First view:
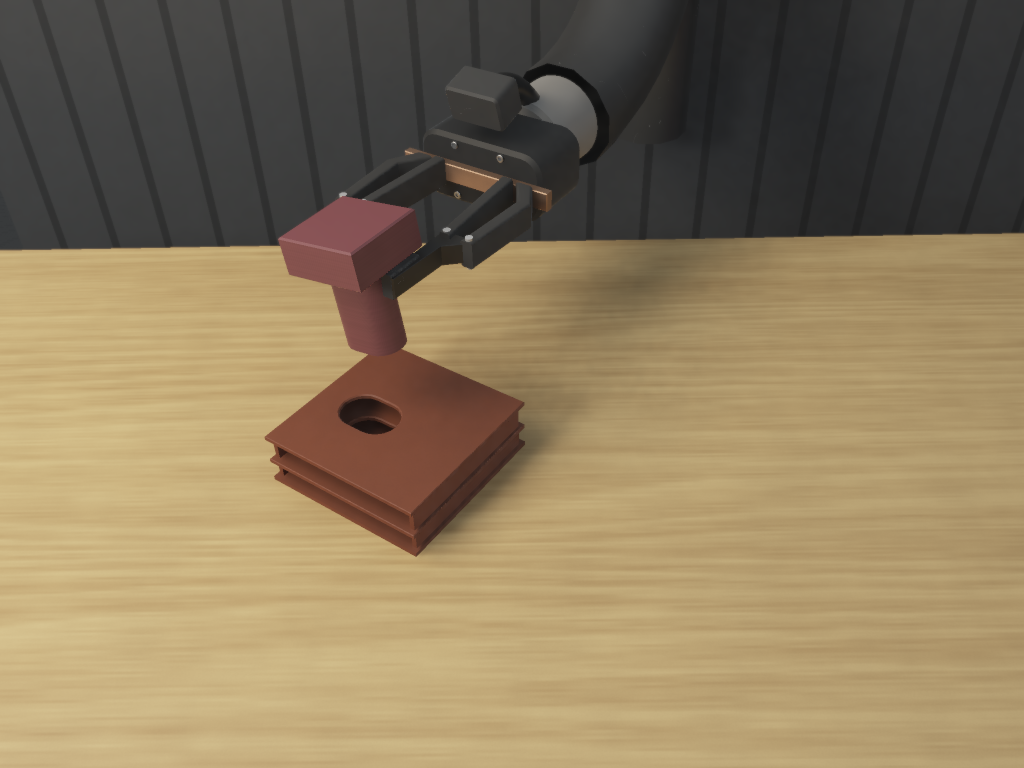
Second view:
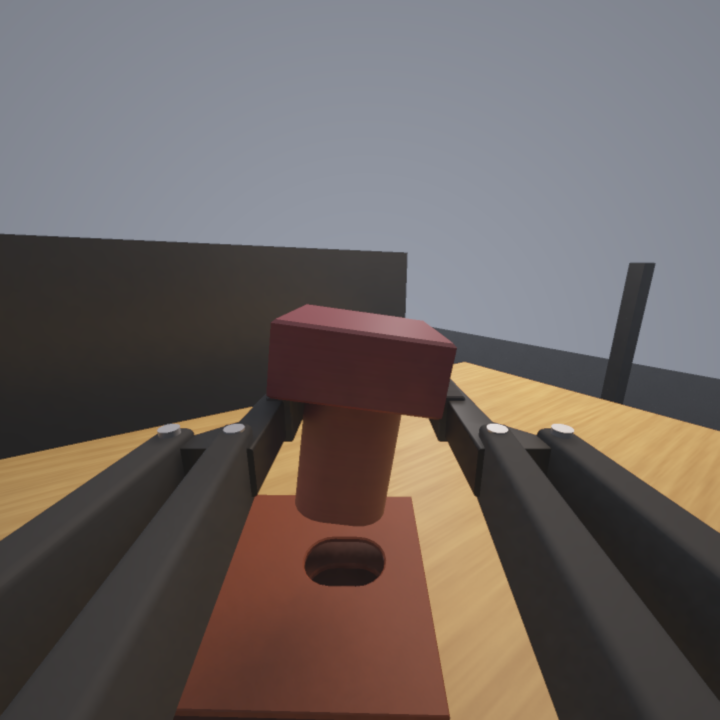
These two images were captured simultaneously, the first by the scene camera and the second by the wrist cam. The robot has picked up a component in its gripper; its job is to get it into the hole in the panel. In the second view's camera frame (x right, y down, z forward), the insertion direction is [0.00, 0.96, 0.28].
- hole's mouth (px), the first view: x=370, y=413
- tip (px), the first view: x=377, y=341
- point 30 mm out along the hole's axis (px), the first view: x=364, y=374
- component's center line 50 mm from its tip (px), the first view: x=357, y=264
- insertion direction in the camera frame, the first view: [0.02, 0.76, 0.64]
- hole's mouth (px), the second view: x=344, y=559
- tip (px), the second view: x=340, y=502
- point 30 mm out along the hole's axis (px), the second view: x=343, y=508
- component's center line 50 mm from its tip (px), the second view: x=356, y=388
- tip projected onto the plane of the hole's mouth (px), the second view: x=342, y=586
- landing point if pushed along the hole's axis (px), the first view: x=385, y=400

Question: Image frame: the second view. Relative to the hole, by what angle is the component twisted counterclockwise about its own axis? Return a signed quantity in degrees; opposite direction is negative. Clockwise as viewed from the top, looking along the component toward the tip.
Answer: 1

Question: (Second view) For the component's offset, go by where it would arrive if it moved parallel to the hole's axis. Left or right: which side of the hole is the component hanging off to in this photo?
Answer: left

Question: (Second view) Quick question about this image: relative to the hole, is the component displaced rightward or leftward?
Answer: It's displaced leftward.

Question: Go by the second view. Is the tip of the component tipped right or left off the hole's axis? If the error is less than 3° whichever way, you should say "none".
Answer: left

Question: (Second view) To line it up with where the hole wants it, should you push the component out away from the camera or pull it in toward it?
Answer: Push out

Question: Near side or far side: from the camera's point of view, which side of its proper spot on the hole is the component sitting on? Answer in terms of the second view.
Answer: Near side

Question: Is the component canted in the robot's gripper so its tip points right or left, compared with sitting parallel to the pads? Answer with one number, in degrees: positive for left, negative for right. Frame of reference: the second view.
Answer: 8

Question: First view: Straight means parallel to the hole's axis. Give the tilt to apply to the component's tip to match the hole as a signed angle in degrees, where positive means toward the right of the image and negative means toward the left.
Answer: -6°

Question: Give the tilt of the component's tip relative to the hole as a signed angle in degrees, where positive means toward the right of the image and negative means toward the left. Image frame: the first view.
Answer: +6°
